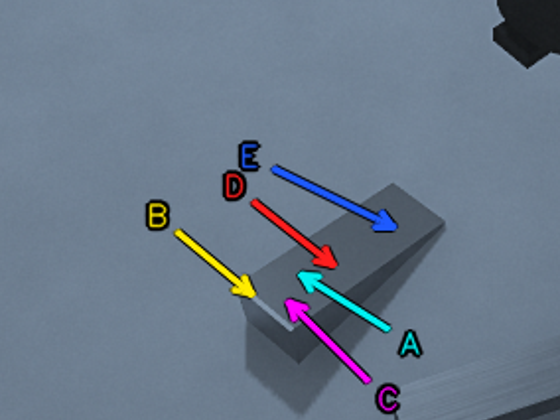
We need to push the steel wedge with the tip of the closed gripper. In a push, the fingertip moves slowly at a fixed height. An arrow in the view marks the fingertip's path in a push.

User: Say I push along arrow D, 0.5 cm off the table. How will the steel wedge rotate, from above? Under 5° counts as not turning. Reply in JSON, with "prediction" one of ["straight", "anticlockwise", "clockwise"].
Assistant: {"prediction": "clockwise"}
